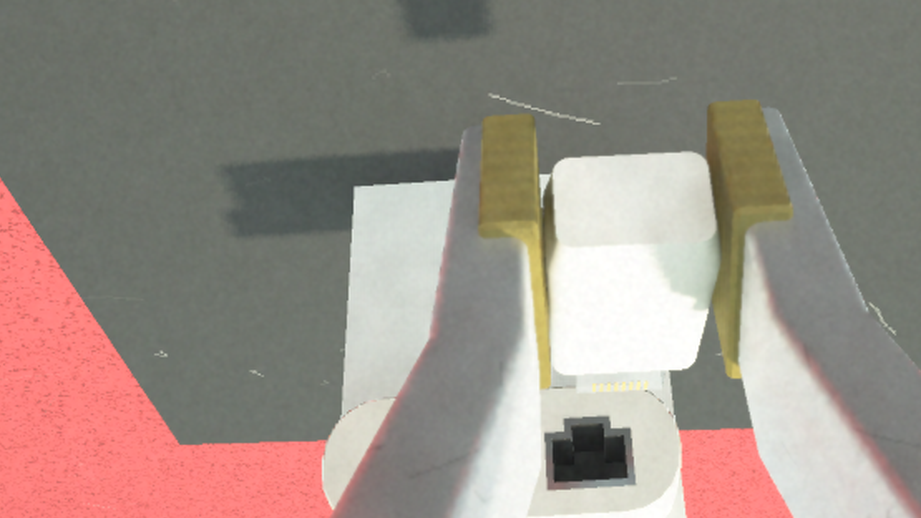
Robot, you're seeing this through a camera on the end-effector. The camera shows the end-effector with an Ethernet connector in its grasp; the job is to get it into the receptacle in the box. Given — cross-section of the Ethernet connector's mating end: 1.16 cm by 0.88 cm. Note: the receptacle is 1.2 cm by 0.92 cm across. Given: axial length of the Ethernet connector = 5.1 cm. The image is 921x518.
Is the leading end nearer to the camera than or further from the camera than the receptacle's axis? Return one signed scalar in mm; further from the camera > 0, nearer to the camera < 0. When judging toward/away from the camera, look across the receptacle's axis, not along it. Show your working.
Leading end at (617, 367), receptacle at (589, 458)
Gap along the axis ≈ 35.6 mm
Pushed straight in, it lands at (616, 447)
Its miss has a component of 11.5 px further from the camera
Scale that way ≈ 6.19 px/mm
Offset = 11.5 / 6.19 = 1.9 mm
Answer: 1.9
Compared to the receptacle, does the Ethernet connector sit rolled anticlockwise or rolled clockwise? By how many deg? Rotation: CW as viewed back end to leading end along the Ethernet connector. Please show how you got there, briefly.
Across its leading end, its midline runs from (575, 369) to (659, 365)
Matched to the receptacle, that would run from (575, 370) to (659, 365)
So it's rolled about 0°
Answer: 0 degrees
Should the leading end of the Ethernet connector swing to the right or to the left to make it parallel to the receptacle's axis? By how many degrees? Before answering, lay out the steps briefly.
Leading end at (617, 367)
50 mm back along its center line: (632, 204)
If it were straight, that would be at (619, 188)
The difference has a component of 12.7 px to the right
At about 9.94 px/mm, that's 12.7 / 9.94 = 1.3 mm
Its back end leans asin(1.3 / 50) = 1° that way, so its leading end points to the left
Answer: 1 degree right
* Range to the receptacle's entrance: 19.3 cm
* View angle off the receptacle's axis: 16 degrees
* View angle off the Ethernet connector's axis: 19 degrees
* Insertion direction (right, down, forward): [0.05, 0.58, 0.82]
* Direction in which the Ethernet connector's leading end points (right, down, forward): [0.03, 0.55, 0.84]
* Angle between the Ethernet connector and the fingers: 67 degrees
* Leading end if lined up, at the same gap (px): (585, 381)
